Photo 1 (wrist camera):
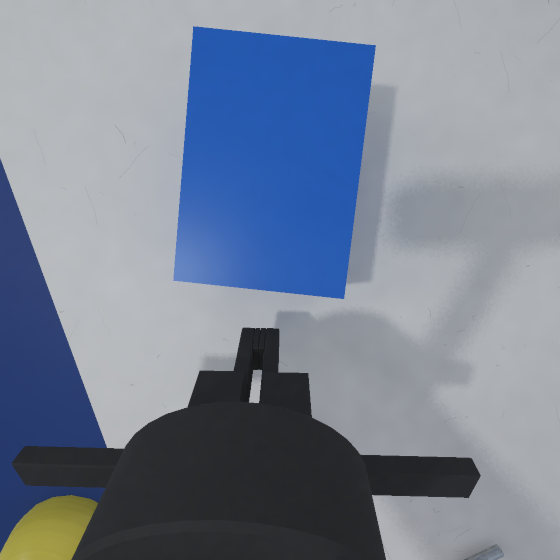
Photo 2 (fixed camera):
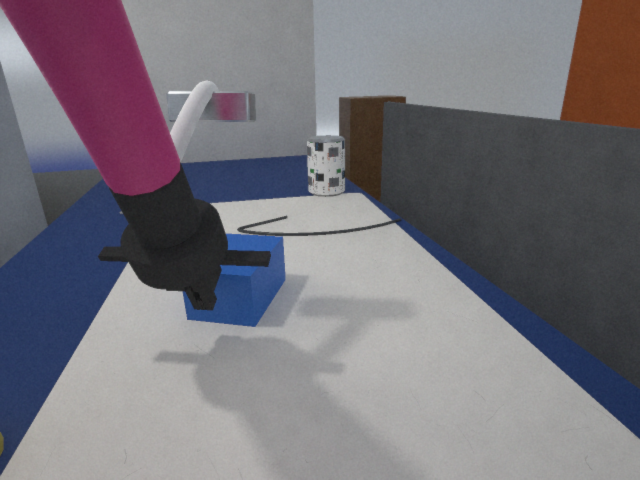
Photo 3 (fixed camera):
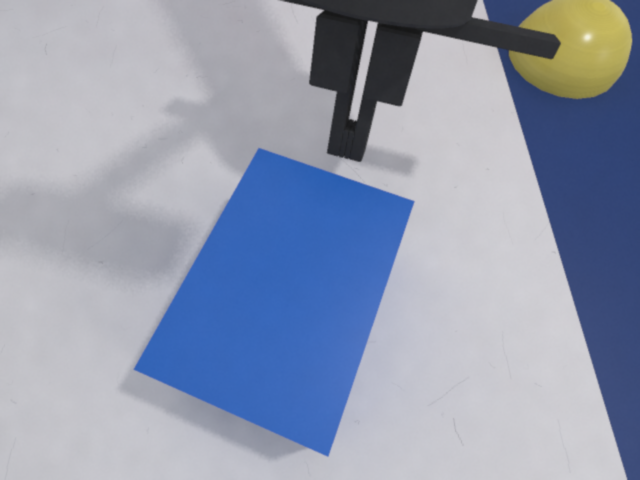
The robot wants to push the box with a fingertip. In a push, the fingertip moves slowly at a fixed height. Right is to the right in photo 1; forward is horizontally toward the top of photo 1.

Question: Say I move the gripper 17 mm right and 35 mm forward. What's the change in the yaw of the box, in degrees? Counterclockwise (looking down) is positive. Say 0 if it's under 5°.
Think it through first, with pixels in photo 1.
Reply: The push goes from (261, 338) to (297, 264).
In photo 1, it goes mostly up.
The center of mass is at (273, 182). Projected to the push's height, it's at (272, 177).
The push's line passes right of the center of mass.
Pushing up, right of the center of mass, turns it counterclockwise.
Answer: 9
